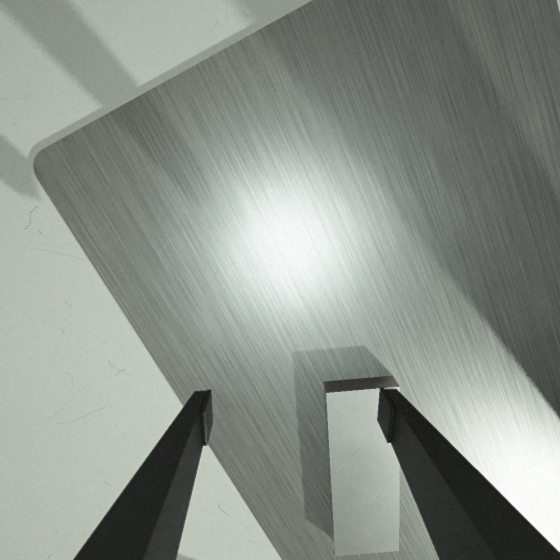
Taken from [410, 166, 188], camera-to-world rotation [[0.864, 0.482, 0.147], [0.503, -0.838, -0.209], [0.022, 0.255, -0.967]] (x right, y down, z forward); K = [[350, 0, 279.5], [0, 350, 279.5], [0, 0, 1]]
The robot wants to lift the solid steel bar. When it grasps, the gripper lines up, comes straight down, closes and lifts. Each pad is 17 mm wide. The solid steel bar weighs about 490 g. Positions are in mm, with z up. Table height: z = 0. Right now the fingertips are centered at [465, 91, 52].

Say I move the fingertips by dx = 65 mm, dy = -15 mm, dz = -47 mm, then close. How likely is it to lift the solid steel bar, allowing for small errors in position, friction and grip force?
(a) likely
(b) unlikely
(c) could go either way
a

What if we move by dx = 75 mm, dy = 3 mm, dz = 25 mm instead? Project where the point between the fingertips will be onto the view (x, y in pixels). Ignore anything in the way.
[463, 517]

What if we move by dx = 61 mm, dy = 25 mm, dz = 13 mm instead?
[454, 440]
